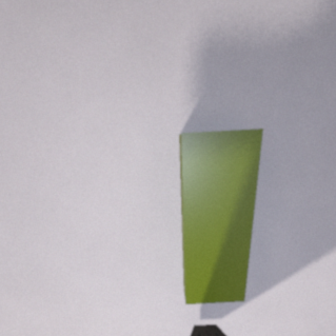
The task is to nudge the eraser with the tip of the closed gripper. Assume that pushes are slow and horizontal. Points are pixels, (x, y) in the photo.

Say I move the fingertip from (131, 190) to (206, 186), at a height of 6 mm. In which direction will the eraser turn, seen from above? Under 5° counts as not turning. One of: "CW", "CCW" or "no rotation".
CW
